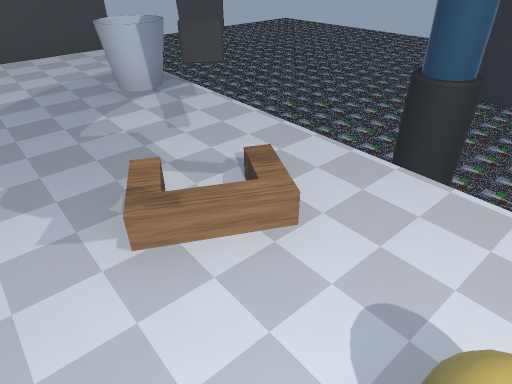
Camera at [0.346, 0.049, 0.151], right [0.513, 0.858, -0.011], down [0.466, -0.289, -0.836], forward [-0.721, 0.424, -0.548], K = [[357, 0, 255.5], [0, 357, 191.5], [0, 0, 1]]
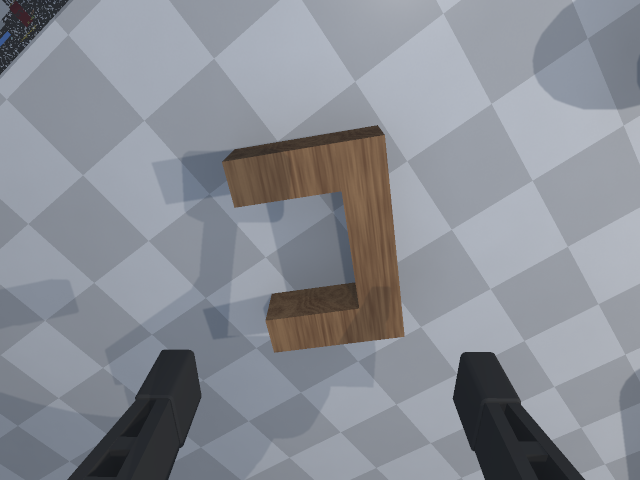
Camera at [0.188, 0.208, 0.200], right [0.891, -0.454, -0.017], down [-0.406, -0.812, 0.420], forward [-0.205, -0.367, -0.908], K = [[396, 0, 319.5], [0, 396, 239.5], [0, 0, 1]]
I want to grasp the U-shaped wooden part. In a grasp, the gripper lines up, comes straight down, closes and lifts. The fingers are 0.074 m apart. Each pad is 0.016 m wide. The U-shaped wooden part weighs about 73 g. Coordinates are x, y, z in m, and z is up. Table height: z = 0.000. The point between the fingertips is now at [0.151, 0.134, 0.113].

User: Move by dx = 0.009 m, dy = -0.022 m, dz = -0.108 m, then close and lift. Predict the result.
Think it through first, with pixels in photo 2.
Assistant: Open fingertips: [292, 254] and [427, 255]
Their height above the table: 0.005 m
Way in: clear.
The fingers overlap it by 0.022 m from their tips.
Width at the pads: 0.023 m
Once gripped, the pads press on it head-on.
Weight: about 73 g
Center of mass: [337, 244], 0.022 m horizontally from the middle of where it's gripped
The pads can hold that.
Answer: It's held firmly, and lifts cleanly.

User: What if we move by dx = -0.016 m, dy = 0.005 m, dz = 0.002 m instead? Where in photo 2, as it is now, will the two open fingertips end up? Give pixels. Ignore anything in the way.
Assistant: [141, 385] and [397, 388]

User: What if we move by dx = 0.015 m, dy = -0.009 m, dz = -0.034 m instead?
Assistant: [273, 310] and [476, 311]
